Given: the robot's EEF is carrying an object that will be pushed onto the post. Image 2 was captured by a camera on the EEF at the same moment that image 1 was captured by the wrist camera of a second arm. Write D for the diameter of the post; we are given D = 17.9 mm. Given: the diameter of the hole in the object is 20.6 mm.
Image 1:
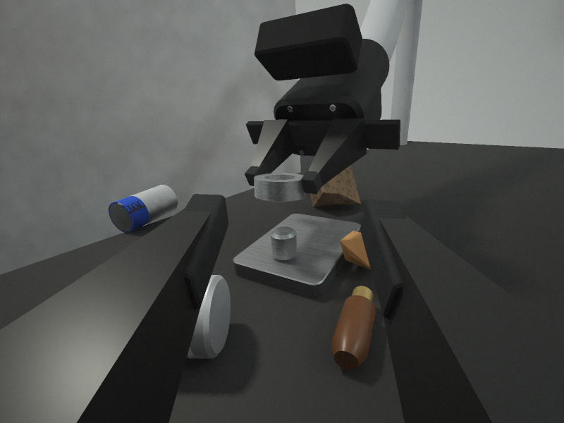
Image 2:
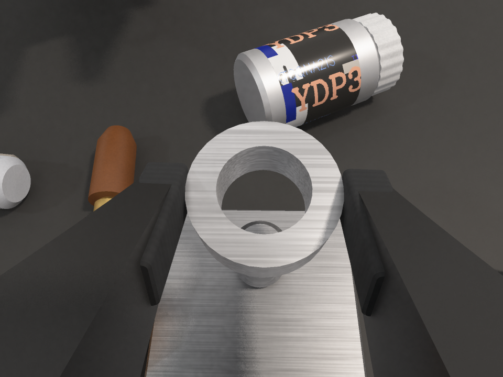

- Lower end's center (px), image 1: (280, 195)
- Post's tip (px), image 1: (283, 230)
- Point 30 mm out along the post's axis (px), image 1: (280, 189)
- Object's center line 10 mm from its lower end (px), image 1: (280, 180)
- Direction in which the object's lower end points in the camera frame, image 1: [0.00, 0.96, 0.29]
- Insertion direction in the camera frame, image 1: [0.05, 0.92, 0.38]
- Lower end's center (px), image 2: (263, 207)
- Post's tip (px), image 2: (260, 244)
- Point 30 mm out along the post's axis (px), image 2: (261, 200)
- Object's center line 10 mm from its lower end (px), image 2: (263, 191)
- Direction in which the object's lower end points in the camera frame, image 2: [0.01, 0.40, 0.92]
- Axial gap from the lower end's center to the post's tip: 26 mm
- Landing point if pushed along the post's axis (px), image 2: (261, 244)
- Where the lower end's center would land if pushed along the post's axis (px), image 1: (282, 230)

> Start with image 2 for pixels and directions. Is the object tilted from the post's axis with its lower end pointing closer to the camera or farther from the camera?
Farther

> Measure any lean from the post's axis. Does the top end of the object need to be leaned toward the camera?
No

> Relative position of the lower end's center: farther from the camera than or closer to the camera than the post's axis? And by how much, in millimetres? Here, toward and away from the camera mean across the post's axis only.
0 mm
